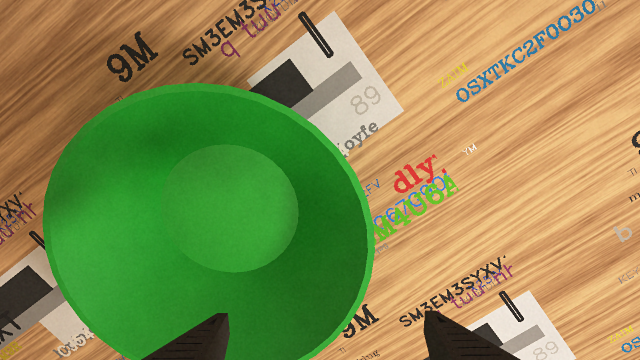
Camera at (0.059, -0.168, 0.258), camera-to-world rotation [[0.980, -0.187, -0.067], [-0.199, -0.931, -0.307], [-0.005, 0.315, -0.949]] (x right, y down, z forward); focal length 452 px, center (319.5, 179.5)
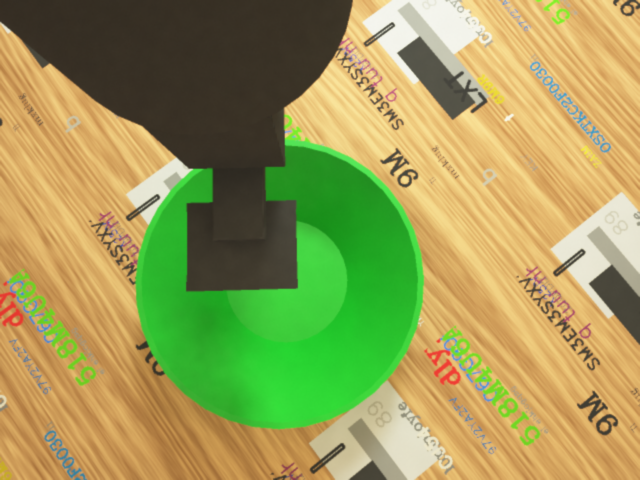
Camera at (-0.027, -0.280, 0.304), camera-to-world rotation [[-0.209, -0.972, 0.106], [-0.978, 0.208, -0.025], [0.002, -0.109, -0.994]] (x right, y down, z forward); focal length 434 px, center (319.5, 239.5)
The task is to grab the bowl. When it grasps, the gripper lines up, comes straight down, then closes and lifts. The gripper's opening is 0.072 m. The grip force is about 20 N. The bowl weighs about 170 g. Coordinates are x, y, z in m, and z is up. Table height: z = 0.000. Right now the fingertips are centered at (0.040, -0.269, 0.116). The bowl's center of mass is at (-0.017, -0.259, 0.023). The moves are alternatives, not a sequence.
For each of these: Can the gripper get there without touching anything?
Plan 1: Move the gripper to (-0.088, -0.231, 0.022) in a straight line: No.
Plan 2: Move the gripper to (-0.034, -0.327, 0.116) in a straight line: Yes.
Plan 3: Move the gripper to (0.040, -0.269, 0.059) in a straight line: Yes.
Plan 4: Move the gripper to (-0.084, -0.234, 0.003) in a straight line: No.
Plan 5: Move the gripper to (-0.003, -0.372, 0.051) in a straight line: Yes.
